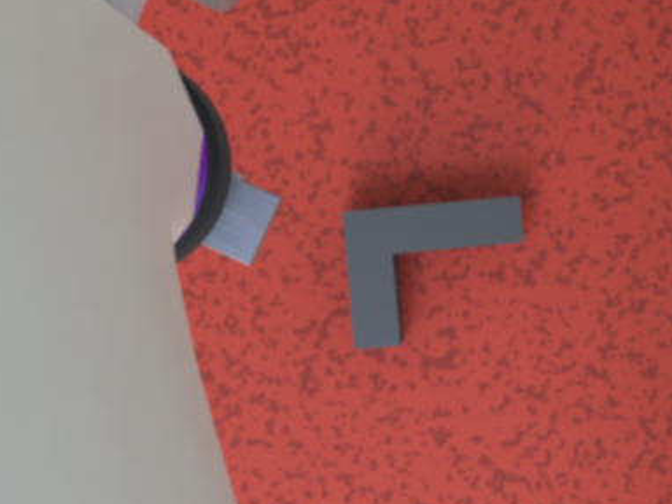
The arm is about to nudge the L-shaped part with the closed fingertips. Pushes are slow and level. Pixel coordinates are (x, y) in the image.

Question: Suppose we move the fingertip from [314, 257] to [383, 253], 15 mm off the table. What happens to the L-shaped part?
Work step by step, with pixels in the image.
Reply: In the image, it goes mostly right.
The center of mass is at [414, 251].
The push's line passes through the center of mass.
Pushing right, through the center of mass, slides it with almost no turn.
Answer: It slides along with almost no turn.
